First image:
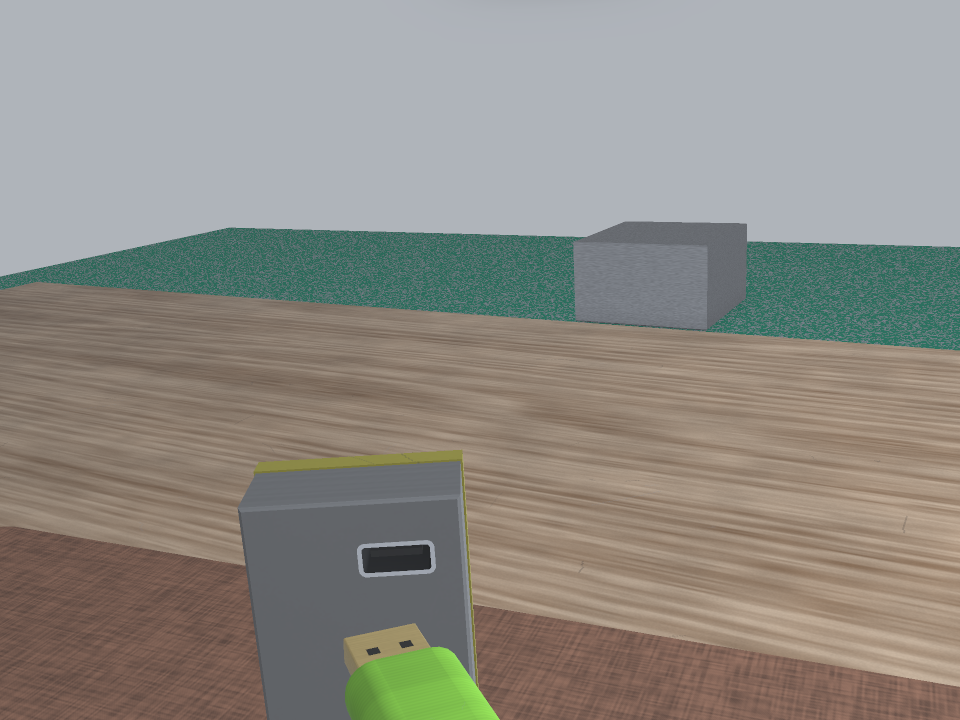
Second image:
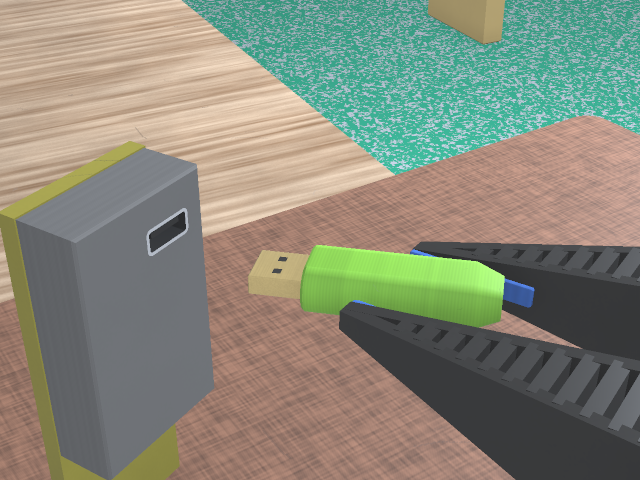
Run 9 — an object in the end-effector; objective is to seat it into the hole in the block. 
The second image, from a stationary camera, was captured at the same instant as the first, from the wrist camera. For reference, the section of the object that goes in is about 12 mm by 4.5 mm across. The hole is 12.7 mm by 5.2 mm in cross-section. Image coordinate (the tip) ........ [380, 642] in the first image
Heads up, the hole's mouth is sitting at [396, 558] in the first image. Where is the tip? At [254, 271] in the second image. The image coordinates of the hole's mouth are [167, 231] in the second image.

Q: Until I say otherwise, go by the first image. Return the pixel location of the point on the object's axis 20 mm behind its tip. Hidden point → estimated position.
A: [419, 712]

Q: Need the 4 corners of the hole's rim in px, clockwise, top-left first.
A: [361, 548], [429, 544], [431, 569], [363, 573]

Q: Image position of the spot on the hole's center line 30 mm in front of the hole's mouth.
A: [384, 650]

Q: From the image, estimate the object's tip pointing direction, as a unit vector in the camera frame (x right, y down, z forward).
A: [-0.38, -0.23, 0.90]

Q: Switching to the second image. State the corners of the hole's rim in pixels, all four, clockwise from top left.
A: [148, 234], [184, 210], [186, 229], [150, 253]

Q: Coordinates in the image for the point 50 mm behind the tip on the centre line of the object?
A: [485, 296]

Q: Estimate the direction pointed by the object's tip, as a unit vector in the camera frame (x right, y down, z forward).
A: [-0.98, -0.10, 0.18]

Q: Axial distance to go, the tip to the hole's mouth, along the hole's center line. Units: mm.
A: 25.6 mm

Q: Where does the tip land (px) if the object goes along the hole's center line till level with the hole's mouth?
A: [165, 238]

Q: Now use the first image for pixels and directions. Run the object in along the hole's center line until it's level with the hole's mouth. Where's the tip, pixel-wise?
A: [391, 565]

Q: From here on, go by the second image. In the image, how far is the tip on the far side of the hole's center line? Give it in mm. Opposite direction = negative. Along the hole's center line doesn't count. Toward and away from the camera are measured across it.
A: 0.0

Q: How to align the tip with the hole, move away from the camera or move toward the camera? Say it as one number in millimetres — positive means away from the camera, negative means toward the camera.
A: 0.0

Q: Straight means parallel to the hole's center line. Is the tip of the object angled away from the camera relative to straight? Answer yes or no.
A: no

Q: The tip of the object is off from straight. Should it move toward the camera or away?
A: away

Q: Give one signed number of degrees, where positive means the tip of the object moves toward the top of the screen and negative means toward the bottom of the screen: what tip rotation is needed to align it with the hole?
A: 13

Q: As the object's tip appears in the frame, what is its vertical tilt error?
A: Tip tilted down

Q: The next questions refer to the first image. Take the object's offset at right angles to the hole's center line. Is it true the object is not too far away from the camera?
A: No

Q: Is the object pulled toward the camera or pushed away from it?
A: pushed
